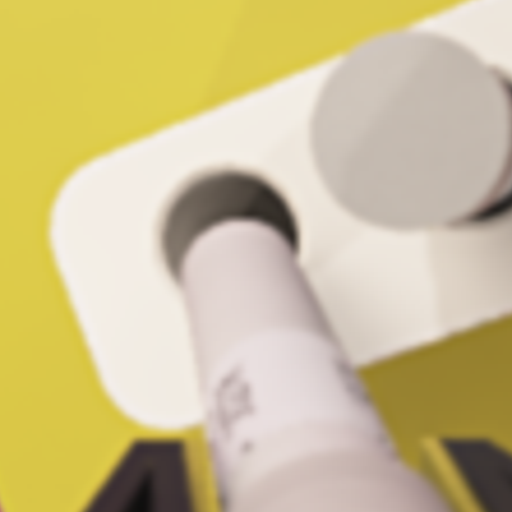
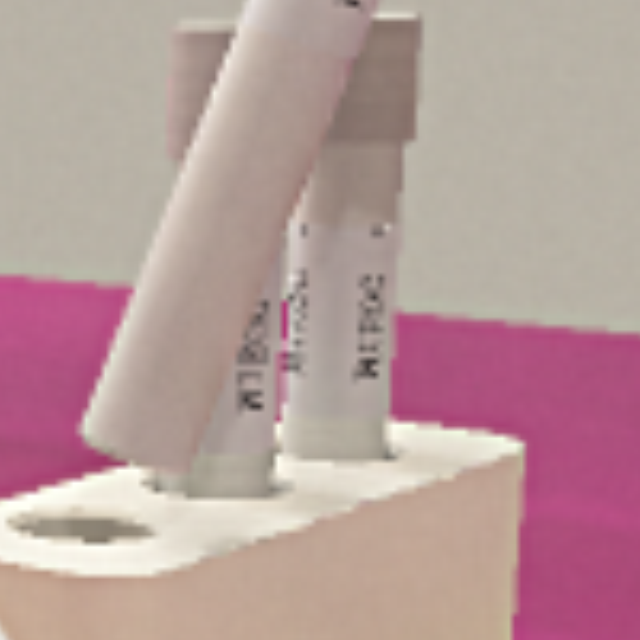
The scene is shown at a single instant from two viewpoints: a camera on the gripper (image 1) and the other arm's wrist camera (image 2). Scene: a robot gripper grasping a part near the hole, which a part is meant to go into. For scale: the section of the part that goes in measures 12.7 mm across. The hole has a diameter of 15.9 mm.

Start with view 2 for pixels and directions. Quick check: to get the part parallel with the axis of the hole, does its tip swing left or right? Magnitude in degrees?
Right, 19°
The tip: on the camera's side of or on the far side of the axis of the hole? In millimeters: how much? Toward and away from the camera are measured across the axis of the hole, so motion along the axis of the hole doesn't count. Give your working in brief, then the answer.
View 2: tip at (131,457), hole at (86,524)
View 1: tip at (240,277), hole at (228,242)
Let g be the gap along the axis, d the offset away from view 2's camera, and s the offset to the right in view 2
s ≈ 4.6 mm
In view 2 it looks 7.5 mm out along the axis: 0.98 g + 0.22 d = 7.5
In view 1 it looks -0.8 mm out along the axis: 0.23 g - 0.69 d - 0.68 s = -0.8
Solving: g = 7.8 mm, d = -0.8 mm
Final answer: Camera's side, 0.8 mm
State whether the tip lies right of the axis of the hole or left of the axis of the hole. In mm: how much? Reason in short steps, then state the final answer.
Tip at (131,457), hole at (86,524)
Gap along the axis ≈ 7.9 mm
Pushed straight in, it lands at (129,527)
Its miss has a component of 42.5 px right
Scale that way ≈ 9.2 px/mm
Offset = 42.5 / 9.2 = 4.6 mm
Final answer: Right, 4.6 mm
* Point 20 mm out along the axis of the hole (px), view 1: (182,249)
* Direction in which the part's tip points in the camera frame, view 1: [0.00, -0.29, 0.96]
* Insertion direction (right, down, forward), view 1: [0.29, -0.12, 0.95]
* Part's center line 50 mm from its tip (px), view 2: (306,19)
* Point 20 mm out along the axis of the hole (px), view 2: (92,346)
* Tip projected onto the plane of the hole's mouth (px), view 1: (255,274)
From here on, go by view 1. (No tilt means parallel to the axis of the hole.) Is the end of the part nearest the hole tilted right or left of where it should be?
left
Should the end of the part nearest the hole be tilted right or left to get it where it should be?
right
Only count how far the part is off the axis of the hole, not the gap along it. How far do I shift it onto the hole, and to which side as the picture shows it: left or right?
3.2 mm to the left
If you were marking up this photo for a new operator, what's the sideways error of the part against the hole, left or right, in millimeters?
Right, 3.2 mm
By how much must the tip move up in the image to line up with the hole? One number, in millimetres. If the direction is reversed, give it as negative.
3.4
